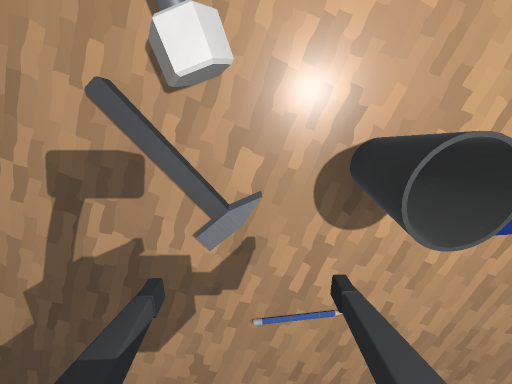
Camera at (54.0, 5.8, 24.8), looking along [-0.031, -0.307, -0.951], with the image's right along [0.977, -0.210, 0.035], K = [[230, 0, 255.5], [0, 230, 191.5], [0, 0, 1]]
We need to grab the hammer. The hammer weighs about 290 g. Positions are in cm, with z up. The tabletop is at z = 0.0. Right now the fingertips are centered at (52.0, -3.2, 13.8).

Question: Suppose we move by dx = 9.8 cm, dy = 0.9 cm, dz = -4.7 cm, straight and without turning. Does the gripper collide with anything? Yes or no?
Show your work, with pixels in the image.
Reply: Path of the gripper's tip: (248, 286) to (374, 206)
Height above the table: 13.8 cm to 9.1 cm
After 6.7 cm, a finger hits the cup at (406, 229).
Answer: Yes

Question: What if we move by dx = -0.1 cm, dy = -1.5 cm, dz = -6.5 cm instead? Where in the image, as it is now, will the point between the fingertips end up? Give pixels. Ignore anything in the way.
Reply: (250, 248)
